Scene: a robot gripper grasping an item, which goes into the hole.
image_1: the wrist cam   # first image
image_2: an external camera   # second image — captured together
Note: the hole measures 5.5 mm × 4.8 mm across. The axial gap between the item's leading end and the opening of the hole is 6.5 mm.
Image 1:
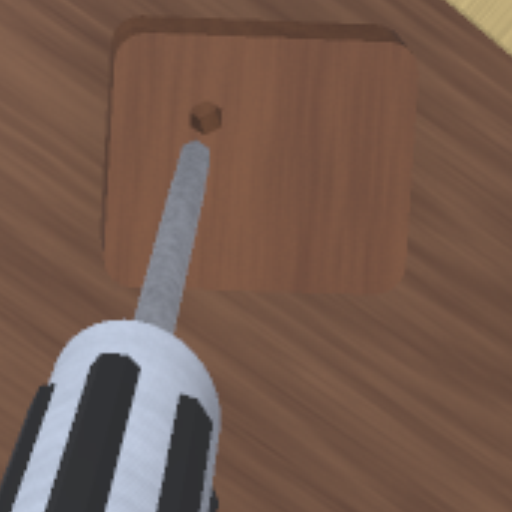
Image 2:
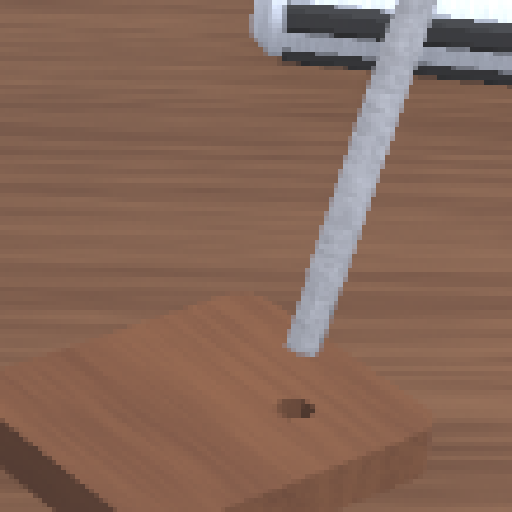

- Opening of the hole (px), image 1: [206, 117]
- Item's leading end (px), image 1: [196, 154]
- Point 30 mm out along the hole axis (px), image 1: [244, 229]
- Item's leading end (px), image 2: [301, 349]
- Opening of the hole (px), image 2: [294, 408]
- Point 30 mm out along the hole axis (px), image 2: [316, 194]
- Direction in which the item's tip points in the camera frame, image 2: [-0.30, 0.91, 0.29]
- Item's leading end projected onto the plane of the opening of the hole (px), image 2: [297, 394]
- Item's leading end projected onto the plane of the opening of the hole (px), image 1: [189, 133]
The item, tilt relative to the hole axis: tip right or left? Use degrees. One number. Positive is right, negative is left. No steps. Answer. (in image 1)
14
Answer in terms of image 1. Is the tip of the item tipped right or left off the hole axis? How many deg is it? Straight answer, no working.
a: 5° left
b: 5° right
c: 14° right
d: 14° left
c
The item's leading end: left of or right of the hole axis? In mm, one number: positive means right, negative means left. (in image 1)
-3
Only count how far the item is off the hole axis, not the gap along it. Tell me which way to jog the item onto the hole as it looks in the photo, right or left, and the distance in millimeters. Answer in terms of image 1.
Right, 3 millimeters
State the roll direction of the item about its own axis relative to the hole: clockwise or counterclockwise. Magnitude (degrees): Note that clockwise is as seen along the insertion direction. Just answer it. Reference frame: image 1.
0°
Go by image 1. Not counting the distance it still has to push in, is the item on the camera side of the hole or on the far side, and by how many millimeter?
On the far side, 1 mm.
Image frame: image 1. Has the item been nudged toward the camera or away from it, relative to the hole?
Away from it
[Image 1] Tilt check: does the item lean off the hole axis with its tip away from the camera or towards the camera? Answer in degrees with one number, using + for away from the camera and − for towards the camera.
6
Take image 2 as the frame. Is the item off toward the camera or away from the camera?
away from the camera
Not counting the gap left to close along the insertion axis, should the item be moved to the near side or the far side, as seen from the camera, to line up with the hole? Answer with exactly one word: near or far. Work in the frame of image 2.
near
